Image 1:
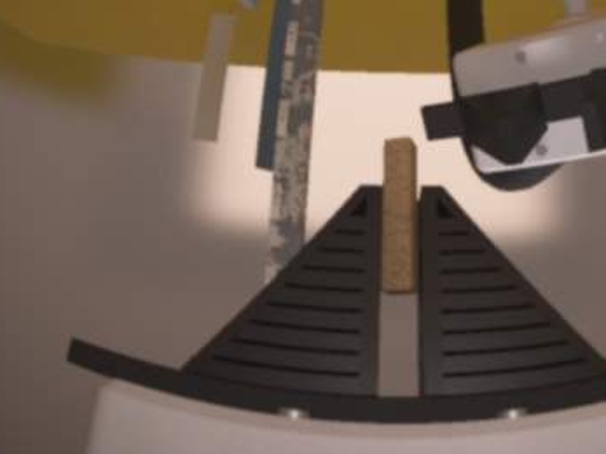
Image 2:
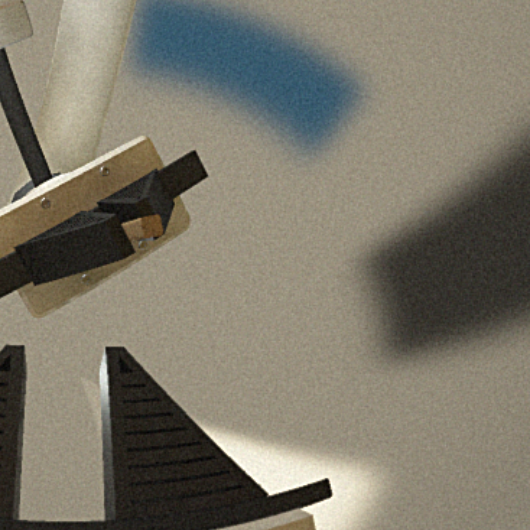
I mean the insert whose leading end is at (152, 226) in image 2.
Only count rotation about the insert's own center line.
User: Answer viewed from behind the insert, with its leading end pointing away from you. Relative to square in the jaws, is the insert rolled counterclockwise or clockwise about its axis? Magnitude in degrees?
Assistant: Counterclockwise, 19°
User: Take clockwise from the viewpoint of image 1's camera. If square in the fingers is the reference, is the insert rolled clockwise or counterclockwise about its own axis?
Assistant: Counterclockwise
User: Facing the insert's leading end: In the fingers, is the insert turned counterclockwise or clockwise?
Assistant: Clockwise
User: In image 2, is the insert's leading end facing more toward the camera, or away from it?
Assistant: Toward
